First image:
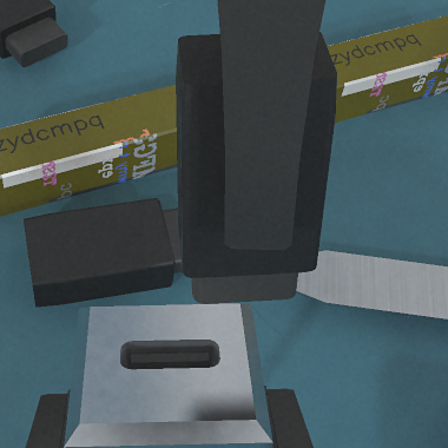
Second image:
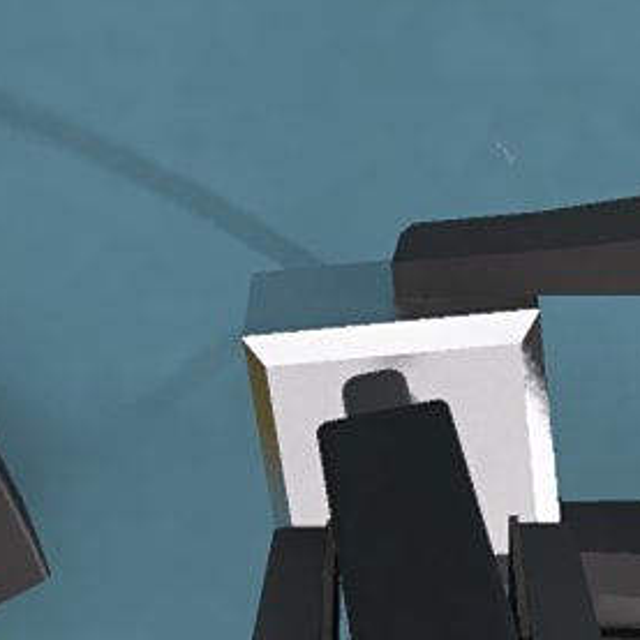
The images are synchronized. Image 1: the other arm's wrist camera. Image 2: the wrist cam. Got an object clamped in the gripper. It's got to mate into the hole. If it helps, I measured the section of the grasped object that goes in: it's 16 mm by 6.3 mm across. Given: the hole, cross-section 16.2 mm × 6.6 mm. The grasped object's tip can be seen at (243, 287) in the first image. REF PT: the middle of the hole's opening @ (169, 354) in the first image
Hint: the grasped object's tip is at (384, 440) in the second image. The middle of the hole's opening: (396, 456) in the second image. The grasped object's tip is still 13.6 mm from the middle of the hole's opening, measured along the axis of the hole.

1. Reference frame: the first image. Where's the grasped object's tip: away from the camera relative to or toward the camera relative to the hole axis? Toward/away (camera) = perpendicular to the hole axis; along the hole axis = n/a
Away
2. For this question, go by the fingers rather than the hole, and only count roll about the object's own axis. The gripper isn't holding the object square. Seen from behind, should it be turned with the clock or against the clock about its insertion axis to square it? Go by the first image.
It should be turned with the clock.
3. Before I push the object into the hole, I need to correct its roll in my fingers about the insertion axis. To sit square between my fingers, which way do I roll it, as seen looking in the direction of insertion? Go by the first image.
Clockwise
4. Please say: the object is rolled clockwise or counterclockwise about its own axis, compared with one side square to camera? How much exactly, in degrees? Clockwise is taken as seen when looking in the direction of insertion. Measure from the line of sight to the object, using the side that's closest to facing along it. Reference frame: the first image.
Counterclockwise, 9°
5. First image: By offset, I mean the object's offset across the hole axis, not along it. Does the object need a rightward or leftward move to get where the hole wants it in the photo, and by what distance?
Leftward, 11.6 mm
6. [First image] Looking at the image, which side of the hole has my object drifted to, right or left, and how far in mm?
Right, 11.6 mm
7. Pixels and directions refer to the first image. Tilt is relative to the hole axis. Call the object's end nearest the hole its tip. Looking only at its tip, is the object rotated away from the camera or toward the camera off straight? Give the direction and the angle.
Away from the camera, 8°
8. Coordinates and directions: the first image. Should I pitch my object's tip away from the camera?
No.
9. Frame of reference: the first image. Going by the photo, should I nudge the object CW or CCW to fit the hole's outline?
Nudge it 2° CW.
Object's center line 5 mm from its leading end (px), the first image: (244, 264)
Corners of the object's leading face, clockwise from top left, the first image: (190, 275), (291, 270), (298, 299), (193, 305)
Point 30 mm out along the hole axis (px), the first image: (166, 200)
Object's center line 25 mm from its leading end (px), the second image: (424, 615)
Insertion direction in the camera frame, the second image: [0.03, -0.39, 0.92]
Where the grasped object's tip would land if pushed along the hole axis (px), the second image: (384, 363)
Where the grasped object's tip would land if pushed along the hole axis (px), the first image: (240, 352)
